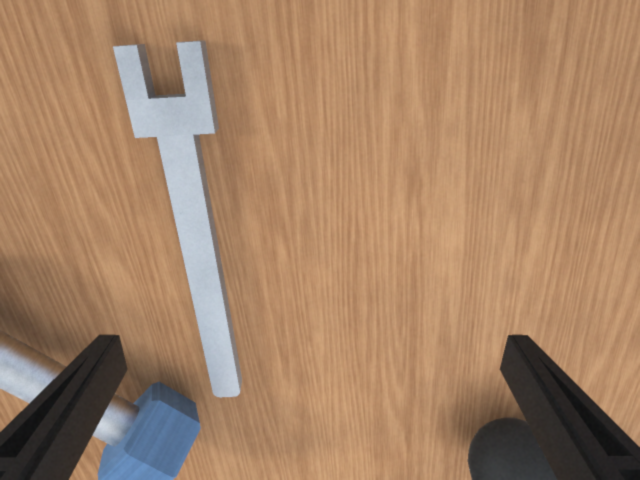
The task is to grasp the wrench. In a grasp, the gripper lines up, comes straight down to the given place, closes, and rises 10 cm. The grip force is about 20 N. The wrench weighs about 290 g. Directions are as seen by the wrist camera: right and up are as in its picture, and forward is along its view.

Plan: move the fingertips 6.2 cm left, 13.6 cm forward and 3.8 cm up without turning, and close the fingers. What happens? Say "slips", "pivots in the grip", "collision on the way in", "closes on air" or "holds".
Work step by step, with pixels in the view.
Open fingertips: (120, 206) and (268, 207)
Their height above the table: 0.5 cm
Way in: clear.
The fingers overlap it by 0.5 cm from their tips.
Width at the pads: 1.6 cm
Once gripped, the pads press on it head-on.
Weight: about 290 g
Center of mass: (197, 234), 1.5 cm horizontally from the middle of where it's gripped
The pads can hold that.
Answer: holds

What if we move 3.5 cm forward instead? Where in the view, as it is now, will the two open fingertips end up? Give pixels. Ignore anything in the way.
(180, 319) and (450, 319)

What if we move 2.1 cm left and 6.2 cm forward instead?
(143, 305) and (365, 305)

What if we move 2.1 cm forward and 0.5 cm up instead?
(161, 309) and (468, 309)
